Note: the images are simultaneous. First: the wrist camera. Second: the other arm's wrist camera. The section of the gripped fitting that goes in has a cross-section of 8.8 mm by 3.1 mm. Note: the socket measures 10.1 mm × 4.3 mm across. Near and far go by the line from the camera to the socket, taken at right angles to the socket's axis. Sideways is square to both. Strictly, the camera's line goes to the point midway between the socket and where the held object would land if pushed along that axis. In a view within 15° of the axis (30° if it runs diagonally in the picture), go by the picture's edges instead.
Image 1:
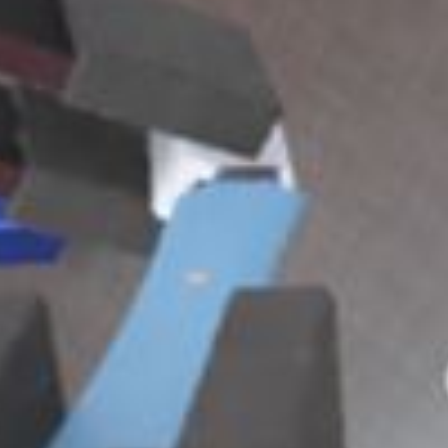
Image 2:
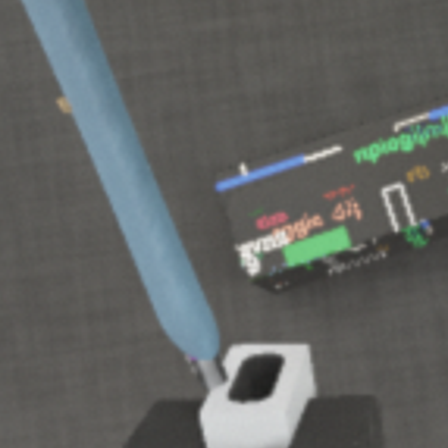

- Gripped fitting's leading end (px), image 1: (249, 177)
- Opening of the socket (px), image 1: (227, 205)
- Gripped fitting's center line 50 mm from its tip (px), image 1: (171, 373)
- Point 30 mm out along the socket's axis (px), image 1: (250, 346)
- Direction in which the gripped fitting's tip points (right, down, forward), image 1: [-0.04, -0.42, 0.90]
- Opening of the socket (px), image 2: (257, 377)
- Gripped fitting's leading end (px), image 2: (205, 364)
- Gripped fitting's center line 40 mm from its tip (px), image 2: (71, 44)
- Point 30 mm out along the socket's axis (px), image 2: (209, 122)
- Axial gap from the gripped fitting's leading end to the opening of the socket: 1.7 mm
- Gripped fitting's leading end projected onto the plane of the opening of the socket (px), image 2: (208, 377)
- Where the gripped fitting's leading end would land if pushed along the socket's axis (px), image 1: (248, 170)
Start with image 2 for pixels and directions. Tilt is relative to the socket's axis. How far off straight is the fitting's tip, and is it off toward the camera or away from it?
15°, away from the camera
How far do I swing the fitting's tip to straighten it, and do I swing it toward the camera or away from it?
15°, toward the camera
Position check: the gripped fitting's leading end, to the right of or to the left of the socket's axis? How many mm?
Left, 5.3 mm
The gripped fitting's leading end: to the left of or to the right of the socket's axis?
Left
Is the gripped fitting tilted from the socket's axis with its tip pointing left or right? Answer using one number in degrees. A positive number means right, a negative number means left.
7
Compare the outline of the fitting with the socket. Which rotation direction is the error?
Counterclockwise
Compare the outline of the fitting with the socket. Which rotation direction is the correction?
Clockwise
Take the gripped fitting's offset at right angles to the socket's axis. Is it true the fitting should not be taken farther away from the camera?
Yes
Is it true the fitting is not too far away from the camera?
No
